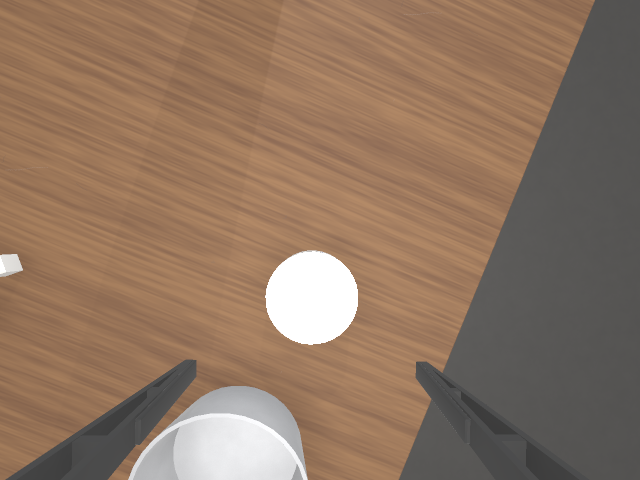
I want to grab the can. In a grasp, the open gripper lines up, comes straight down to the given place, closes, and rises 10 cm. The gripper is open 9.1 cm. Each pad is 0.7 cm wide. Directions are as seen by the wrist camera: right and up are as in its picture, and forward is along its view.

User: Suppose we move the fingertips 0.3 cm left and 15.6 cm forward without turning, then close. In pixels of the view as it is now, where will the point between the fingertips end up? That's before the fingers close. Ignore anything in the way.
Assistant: [312, 293]

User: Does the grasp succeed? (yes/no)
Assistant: yes

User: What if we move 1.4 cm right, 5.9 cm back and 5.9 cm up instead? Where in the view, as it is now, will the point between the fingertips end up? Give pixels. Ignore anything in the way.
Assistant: [367, 212]

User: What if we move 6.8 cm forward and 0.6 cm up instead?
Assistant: [312, 310]

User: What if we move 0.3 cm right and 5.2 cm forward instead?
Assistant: [316, 327]
